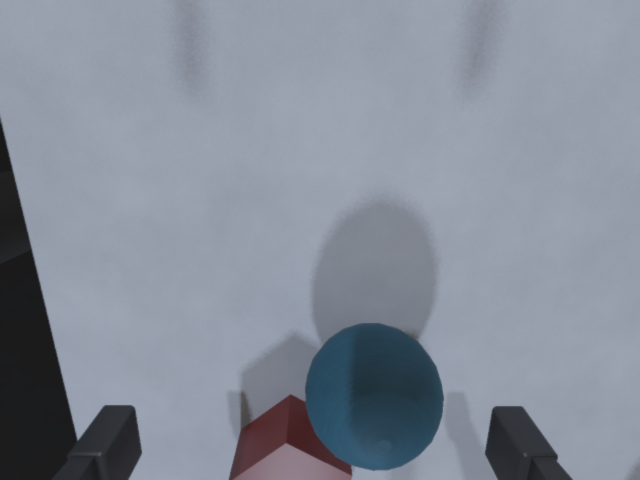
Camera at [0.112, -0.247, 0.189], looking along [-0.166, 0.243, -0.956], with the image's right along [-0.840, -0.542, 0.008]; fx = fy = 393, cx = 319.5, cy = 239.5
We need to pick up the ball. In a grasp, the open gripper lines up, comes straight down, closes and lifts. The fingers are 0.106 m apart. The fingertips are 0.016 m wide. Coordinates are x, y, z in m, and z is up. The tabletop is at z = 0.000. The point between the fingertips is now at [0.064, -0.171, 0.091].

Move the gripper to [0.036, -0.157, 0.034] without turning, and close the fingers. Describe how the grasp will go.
It's held firmly, and lifts cleanly.
